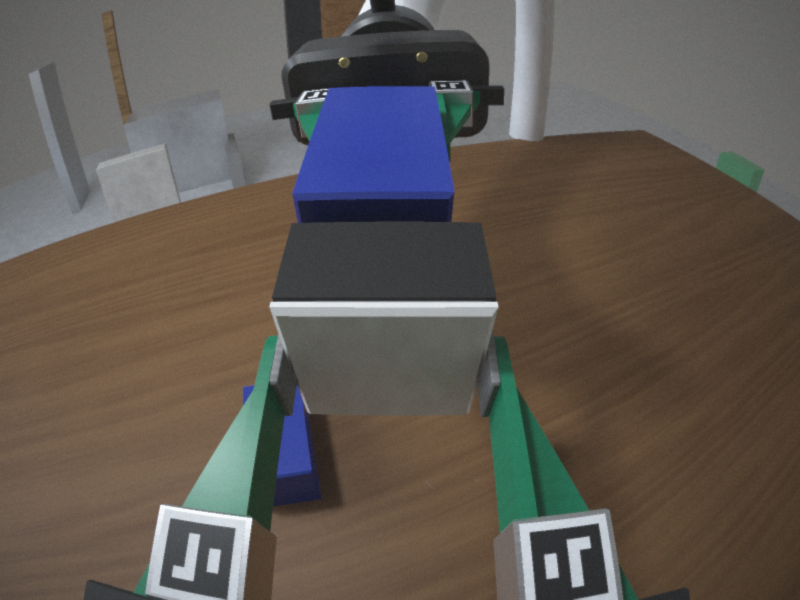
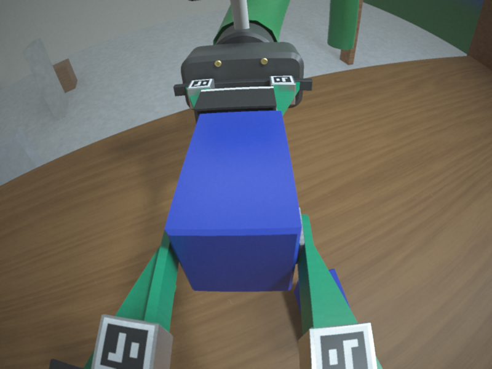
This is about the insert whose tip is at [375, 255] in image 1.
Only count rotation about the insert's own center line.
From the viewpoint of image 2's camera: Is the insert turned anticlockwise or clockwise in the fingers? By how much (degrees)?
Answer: anticlockwise, 4°
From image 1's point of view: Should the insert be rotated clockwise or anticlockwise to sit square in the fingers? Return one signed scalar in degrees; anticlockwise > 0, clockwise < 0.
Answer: 4
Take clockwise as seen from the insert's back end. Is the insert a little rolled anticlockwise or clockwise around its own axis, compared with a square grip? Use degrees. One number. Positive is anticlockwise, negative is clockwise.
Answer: 4
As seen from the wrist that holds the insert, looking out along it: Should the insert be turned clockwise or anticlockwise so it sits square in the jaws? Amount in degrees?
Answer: clockwise, 4°
